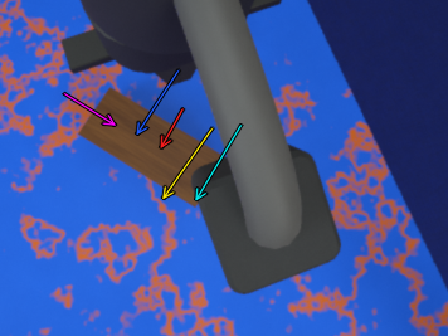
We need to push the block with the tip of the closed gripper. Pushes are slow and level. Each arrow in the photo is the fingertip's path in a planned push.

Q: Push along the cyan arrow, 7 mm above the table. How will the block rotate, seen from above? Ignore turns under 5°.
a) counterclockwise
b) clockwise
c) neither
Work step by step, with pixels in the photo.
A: The push goes from (241, 125) to (196, 199).
In the photo, it goes mostly down.
The center of mass is at (152, 147).
The push's line passes right of the center of mass.
Pushing down, right of the center of mass, turns it clockwise.
Answer: b
